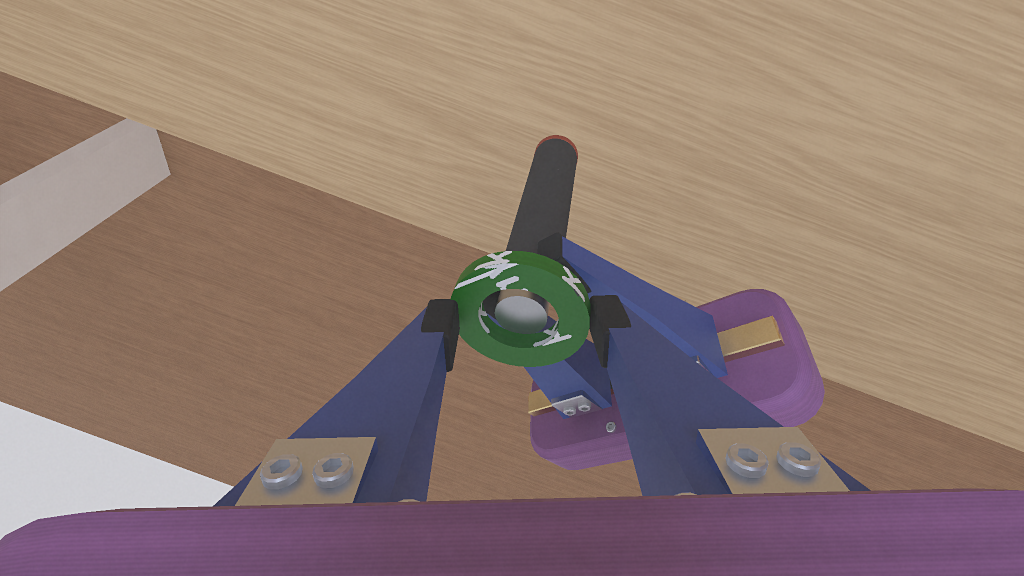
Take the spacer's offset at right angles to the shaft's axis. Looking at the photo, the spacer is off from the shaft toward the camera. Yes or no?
Yes
